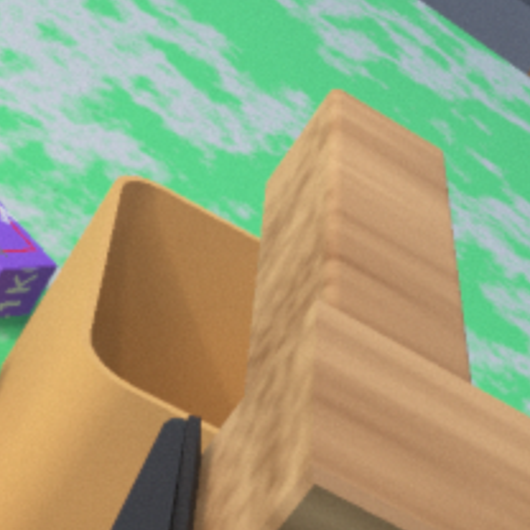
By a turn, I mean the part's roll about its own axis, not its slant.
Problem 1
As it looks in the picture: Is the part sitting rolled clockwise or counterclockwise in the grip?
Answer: clockwise
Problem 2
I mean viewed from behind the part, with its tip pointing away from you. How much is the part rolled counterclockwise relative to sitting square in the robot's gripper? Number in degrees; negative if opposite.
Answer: -31
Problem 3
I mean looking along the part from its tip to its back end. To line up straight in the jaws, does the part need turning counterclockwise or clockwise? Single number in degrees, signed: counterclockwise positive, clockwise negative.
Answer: -31
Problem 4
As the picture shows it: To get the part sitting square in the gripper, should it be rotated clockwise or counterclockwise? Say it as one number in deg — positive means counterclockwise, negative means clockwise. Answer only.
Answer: +31
